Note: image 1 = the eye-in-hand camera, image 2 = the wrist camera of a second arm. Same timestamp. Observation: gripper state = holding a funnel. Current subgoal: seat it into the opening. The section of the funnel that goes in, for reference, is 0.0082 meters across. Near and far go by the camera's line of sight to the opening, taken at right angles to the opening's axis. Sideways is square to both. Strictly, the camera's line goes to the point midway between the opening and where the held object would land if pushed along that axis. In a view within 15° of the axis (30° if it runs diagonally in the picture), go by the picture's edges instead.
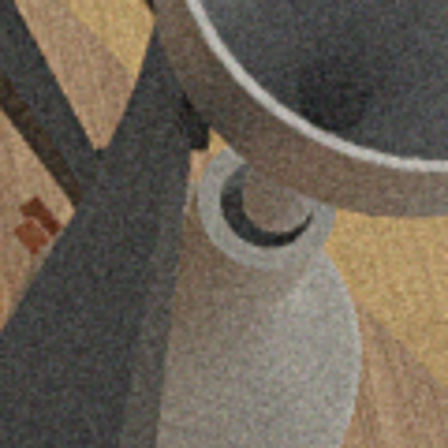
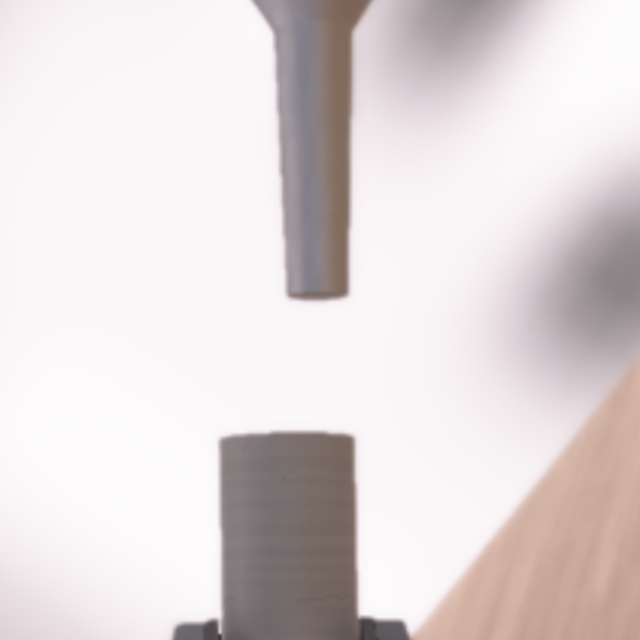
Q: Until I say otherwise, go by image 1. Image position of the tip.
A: (276, 198)
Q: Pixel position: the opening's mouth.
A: (267, 202)
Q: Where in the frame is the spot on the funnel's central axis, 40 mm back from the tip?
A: (368, 31)
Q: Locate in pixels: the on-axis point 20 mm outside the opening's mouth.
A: (306, 131)
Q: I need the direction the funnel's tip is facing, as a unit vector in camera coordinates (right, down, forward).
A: [-0.26, 0.40, 0.88]
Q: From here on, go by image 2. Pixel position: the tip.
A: (317, 296)
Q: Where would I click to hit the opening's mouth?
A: (286, 437)
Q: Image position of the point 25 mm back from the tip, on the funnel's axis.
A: (313, 47)
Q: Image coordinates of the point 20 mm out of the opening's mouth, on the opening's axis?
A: (283, 235)
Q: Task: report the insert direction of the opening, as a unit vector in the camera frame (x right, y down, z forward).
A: [0.02, 1.00, 0.02]
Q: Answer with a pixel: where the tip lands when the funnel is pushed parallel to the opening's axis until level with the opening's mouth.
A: (320, 440)
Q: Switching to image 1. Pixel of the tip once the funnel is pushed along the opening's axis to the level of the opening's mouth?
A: (250, 247)
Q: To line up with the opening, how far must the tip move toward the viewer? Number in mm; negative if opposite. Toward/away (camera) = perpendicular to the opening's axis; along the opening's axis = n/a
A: -5
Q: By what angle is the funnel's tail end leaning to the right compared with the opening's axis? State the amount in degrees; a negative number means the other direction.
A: 0.0
